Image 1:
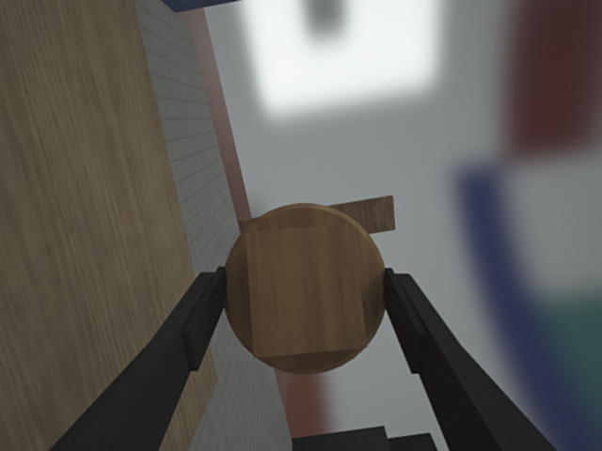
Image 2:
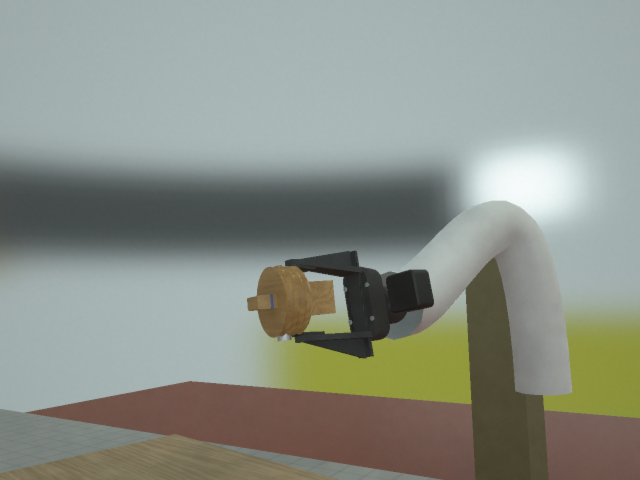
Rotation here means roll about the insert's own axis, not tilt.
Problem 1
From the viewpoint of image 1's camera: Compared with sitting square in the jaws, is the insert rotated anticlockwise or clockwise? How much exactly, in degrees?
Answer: 6° anticlockwise

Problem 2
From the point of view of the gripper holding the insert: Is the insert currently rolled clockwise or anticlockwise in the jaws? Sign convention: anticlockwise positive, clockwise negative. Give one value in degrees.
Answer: 6

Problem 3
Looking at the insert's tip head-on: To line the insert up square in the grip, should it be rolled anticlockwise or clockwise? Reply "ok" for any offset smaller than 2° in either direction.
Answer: anticlockwise

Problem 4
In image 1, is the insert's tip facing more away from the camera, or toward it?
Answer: away
